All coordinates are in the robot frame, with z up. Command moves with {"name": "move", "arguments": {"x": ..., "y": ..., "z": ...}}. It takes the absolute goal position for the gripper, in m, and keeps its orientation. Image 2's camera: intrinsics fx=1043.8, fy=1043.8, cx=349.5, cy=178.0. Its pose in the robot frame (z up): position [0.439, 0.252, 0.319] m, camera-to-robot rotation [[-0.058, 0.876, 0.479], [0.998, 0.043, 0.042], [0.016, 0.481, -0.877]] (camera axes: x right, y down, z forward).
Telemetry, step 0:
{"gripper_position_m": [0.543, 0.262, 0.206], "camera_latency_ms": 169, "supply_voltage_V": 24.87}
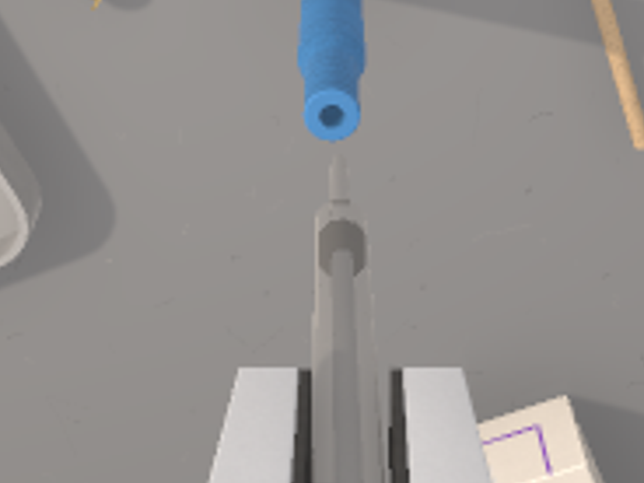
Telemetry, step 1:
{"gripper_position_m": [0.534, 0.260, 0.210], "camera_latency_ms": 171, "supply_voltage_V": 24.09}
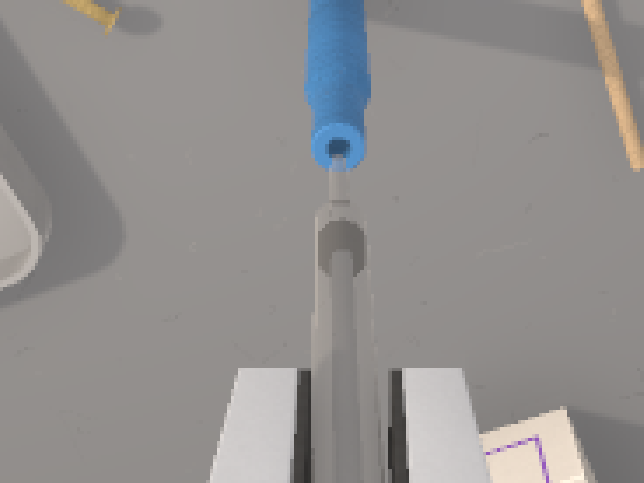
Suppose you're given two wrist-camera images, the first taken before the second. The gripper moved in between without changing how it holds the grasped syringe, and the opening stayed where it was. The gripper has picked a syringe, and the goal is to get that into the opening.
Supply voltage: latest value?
24.09 V

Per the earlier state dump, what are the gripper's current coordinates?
[0.534, 0.260, 0.210]

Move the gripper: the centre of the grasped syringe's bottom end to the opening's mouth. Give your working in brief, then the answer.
Now at [0.534, 0.260, 0.210]
Move by [0.001, 0.000, -0.006]
x: 0.534 + 0.001 = 0.535
y: 0.260 + 0.000 = 0.260
z: 0.210 - 0.006 = 0.204
=> {"name": "move", "arguments": {"x": 0.535, "y": 0.260, "z": 0.204}}
